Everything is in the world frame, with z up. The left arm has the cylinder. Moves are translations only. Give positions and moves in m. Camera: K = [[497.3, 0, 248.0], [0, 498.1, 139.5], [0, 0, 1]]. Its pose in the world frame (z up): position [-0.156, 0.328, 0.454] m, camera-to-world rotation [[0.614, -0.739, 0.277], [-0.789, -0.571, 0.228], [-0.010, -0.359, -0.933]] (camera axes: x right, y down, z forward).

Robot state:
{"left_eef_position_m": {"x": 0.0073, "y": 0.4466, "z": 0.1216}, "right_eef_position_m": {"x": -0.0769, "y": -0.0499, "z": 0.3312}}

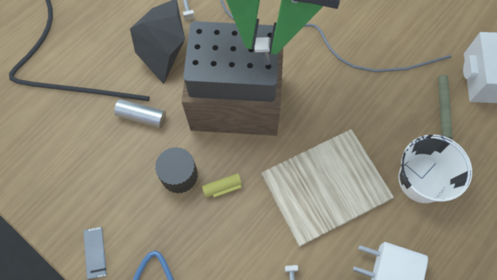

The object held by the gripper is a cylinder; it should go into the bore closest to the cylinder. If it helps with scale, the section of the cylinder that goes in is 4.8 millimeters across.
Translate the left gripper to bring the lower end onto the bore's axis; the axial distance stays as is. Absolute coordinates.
{"x": 0.0057, "y": 0.4447, "z": 0.1216}
